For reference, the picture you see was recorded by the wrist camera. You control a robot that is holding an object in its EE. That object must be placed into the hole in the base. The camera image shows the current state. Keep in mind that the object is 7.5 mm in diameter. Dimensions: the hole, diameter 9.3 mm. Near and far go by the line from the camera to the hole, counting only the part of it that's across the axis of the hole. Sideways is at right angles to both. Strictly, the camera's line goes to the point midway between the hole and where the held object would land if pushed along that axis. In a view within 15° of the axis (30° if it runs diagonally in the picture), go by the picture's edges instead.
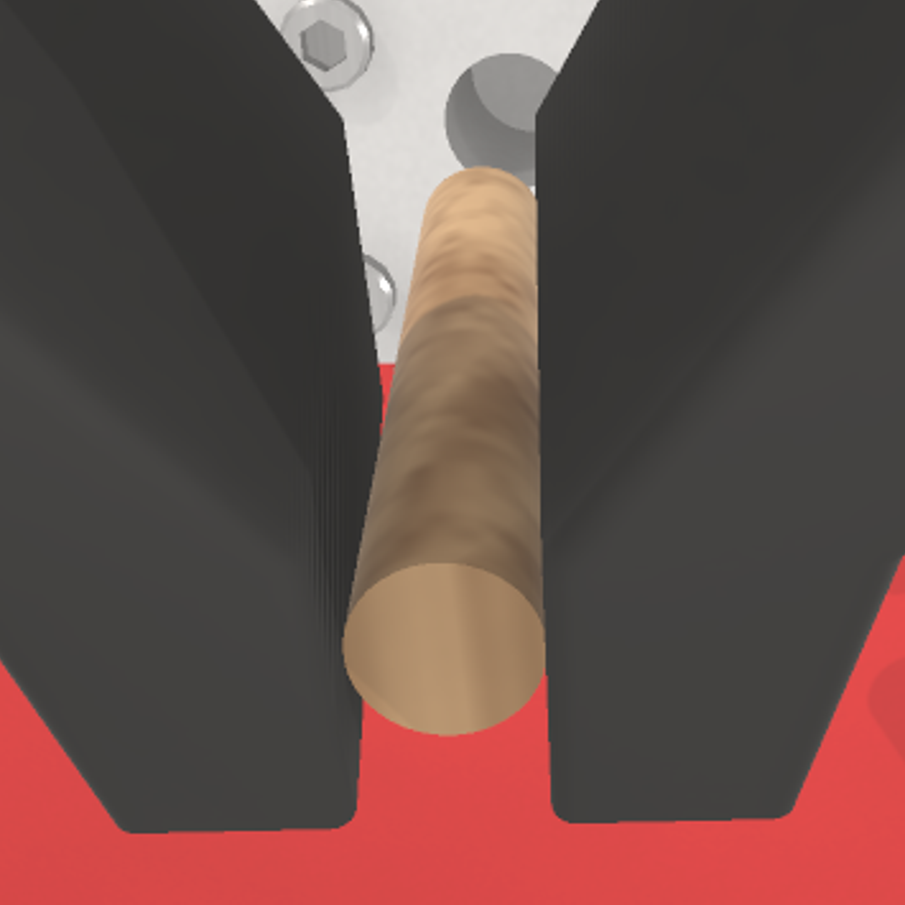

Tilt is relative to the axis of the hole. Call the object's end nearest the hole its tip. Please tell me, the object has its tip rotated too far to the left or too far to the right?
Too far to the left.

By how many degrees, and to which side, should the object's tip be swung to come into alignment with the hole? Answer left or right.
5 degrees, right

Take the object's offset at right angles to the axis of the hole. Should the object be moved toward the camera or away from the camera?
toward the camera

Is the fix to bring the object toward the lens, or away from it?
Toward the lens, 2.5 mm.

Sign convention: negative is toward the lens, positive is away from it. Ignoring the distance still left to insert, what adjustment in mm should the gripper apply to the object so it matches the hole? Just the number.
-2.5
